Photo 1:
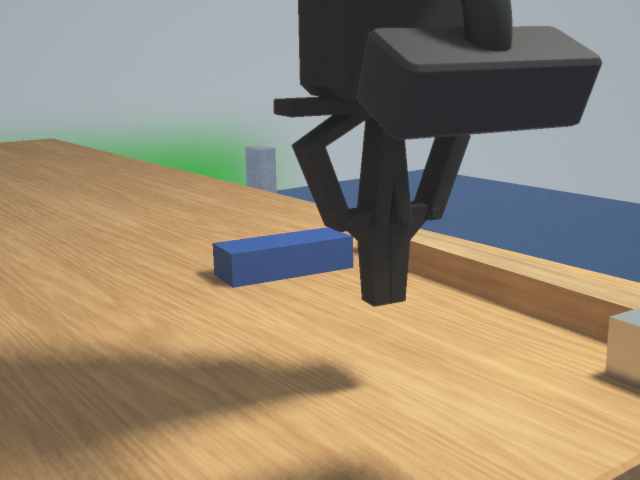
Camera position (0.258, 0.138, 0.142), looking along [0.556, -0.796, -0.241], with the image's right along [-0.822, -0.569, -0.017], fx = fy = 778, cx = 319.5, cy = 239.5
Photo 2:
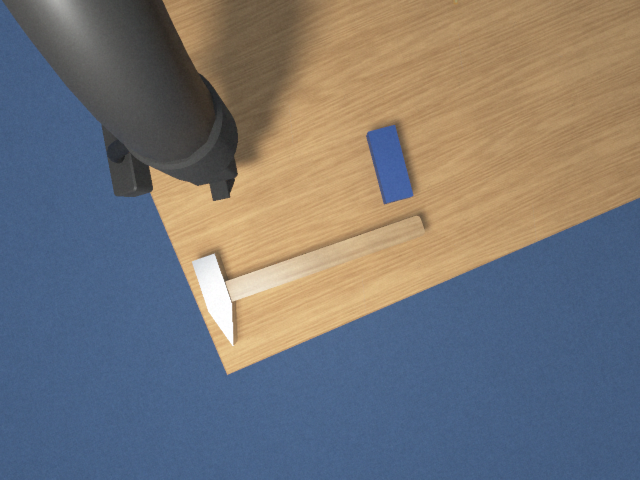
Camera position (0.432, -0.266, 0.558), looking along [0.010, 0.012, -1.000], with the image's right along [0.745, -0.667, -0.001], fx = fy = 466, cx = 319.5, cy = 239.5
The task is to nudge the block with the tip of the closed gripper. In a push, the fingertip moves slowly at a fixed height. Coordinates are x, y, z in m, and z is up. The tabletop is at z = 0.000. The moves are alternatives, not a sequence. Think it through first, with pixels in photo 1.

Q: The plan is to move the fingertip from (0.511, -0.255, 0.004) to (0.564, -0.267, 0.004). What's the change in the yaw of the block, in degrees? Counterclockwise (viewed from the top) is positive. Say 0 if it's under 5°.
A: Center of mass: (284, 255)
Path: (348, 272) to (292, 257)
Looking along the push, its line passes 0.017 m right of the center of mass.
Pushing on the right turns it counterclockwise.
Answer: 37

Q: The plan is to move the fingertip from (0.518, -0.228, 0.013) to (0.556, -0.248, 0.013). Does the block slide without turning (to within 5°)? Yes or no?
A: Center of mass: (284, 255)
Path: (314, 267) to (284, 251)
The line of the push goes through the center of mass.
That leaves almost no lever to turn it.
Answer: Yes
